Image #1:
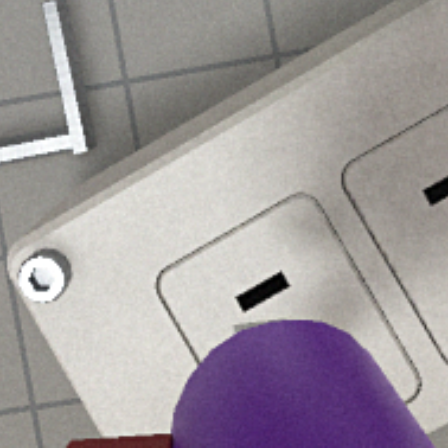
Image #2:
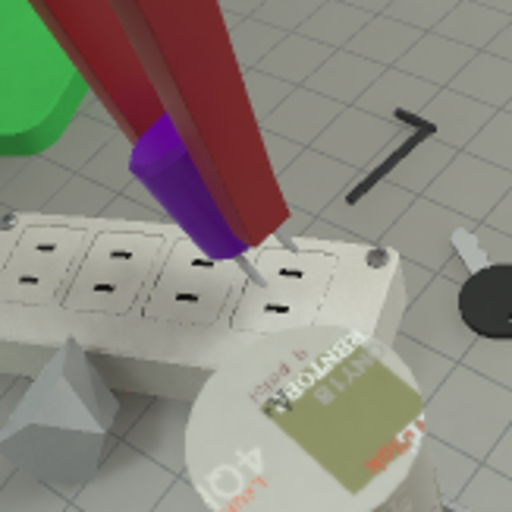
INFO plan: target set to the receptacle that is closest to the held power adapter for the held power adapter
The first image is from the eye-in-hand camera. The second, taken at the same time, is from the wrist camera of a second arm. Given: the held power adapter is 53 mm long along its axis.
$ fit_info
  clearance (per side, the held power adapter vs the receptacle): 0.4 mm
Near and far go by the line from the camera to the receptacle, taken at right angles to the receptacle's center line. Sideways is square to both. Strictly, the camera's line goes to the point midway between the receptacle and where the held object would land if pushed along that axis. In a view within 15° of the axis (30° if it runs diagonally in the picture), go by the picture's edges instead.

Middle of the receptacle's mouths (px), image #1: (287, 334)
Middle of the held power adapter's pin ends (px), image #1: (261, 385)
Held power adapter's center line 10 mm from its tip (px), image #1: (272, 420)
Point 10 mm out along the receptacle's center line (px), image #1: (274, 378)
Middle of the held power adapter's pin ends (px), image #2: (277, 267)
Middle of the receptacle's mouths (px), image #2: (283, 290)
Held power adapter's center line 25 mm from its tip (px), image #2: (227, 207)
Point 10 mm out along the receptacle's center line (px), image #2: (276, 268)
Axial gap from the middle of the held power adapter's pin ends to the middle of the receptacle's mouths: 11.8 mm
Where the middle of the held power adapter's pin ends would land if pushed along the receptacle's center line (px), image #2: (286, 293)
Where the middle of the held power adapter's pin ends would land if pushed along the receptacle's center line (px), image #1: (277, 332)
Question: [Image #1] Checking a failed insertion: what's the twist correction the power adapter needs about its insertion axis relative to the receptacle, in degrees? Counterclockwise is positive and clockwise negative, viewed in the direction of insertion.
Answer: 29°
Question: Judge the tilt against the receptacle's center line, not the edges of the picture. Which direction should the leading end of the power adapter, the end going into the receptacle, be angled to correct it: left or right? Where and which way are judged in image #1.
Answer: right
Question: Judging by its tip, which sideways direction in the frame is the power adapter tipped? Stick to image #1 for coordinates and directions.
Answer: Left
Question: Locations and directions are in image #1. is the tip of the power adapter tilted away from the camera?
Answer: yes
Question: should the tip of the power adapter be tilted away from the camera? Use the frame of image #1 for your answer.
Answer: no
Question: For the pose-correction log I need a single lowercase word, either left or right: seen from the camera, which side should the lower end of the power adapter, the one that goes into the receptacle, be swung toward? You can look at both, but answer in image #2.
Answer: left
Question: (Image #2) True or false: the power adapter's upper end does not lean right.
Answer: true
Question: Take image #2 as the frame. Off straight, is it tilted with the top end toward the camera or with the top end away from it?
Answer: Top away
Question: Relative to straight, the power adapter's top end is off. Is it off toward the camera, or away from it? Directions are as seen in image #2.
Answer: away
